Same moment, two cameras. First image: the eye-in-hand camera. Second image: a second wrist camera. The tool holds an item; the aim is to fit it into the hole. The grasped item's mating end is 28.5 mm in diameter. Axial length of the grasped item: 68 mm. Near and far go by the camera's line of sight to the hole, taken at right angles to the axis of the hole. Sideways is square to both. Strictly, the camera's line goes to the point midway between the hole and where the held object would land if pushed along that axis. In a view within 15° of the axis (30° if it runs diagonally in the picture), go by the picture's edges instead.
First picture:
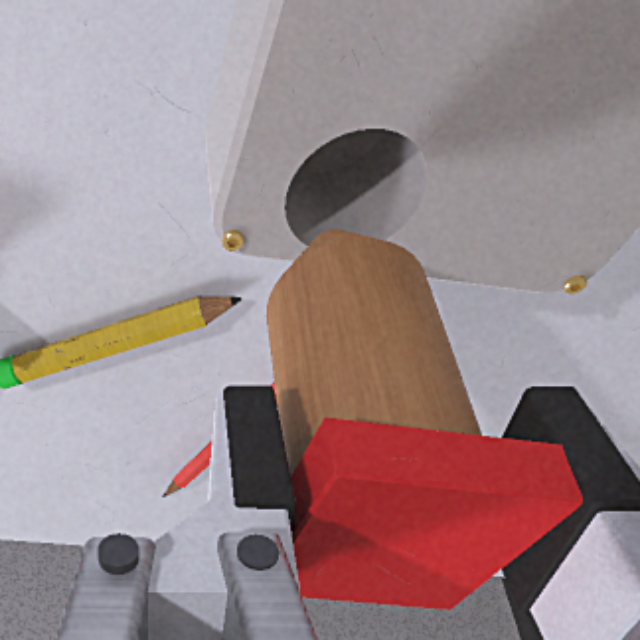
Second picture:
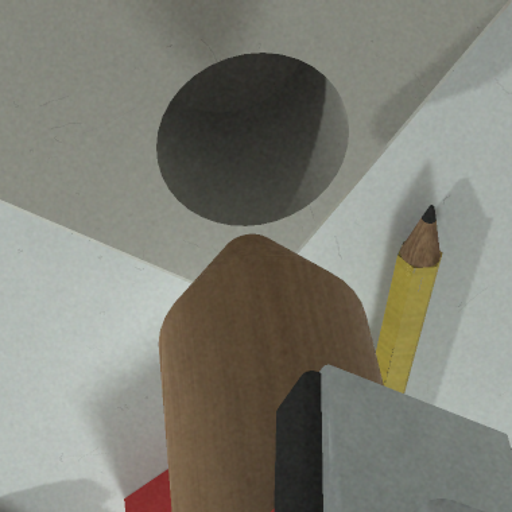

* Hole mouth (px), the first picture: [354, 196]
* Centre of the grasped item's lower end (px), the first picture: [331, 247]
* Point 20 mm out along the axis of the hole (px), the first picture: [373, 259]
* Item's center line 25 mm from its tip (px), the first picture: [351, 336]
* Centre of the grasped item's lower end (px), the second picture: [249, 257]
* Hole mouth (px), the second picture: [253, 146]
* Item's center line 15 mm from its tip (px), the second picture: [261, 330]
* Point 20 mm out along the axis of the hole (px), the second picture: [276, 233]
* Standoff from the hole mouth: 16.4 mm
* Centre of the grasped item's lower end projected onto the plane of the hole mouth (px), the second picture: [233, 186]
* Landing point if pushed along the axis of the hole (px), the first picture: [319, 197]
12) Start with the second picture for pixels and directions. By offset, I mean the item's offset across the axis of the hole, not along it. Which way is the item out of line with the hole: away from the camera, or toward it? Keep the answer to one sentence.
It is out of line away from the camera.
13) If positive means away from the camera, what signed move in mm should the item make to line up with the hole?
-6.1 mm
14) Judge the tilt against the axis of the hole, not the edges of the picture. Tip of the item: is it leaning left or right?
Right.
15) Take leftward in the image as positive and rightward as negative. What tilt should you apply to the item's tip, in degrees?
2°
